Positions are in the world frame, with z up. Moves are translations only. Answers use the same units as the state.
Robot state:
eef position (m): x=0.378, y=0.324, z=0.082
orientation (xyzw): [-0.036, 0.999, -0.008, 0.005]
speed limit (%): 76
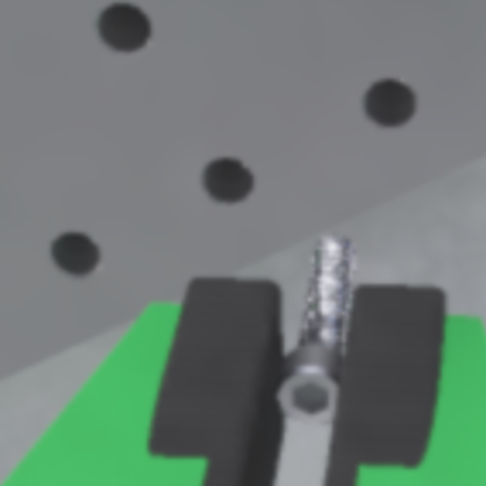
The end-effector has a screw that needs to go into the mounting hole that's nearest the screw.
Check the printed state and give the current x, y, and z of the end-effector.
x=0.378, y=0.324, z=0.082

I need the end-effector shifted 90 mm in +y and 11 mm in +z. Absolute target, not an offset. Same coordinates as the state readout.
x=0.378, y=0.414, z=0.093

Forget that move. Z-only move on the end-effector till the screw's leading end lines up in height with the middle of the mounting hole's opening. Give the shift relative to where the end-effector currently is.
x=0.000, y=0.000, z=-0.020
